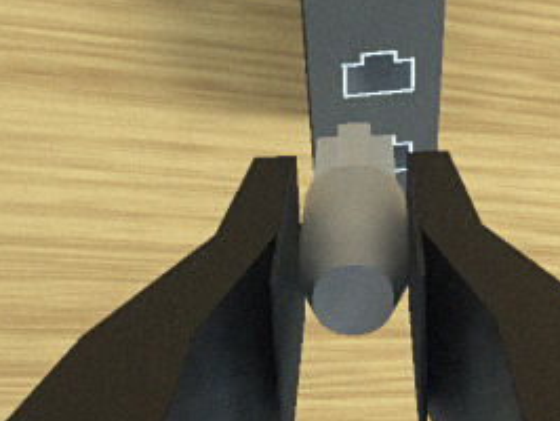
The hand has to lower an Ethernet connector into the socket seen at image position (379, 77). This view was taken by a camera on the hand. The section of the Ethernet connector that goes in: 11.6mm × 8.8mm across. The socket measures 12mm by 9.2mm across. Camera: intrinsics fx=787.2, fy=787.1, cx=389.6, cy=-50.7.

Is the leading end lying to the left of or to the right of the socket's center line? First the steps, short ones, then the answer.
Leading end at x=355, y=154, socket at x=379, y=77
Gap along the axis ≈ 21.2 mm
Pushed straight in, it lands at x=343, y=64
Its miss has a component of 33.0 px to the left
Scale that way ≈ 5.54 px/mm
Offset = 33.0 / 5.54 = 6.0 mm
So: Left
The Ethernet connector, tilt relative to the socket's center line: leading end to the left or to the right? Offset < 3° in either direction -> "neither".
Right
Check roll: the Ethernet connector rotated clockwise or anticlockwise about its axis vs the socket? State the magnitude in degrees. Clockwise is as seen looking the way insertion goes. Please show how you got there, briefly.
Across its leading end, its midline runs from x=318, y=156 to x=392, y=153
Matched to the socket, that would run from x=318, y=156 to x=392, y=153
So it's rolled about 0°
So: 0°
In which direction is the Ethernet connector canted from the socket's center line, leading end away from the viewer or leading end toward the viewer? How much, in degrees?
Away, 20°
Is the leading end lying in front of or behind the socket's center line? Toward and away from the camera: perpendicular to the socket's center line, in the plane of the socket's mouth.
In front
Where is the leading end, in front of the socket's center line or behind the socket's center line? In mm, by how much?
In front, 4.8 mm
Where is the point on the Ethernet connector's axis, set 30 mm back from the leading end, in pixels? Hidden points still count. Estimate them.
x=353, y=279
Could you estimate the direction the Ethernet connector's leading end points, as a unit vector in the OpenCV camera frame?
[-0.03, -0.25, 0.97]
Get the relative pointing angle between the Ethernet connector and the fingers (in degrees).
0°
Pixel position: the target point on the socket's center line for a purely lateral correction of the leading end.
x=396, y=168
